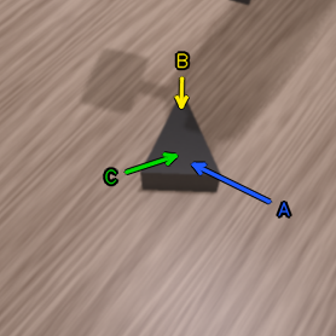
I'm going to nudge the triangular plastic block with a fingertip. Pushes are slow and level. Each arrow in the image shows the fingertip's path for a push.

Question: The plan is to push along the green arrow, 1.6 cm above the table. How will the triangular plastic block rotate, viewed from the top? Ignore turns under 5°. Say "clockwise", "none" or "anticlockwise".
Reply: anticlockwise
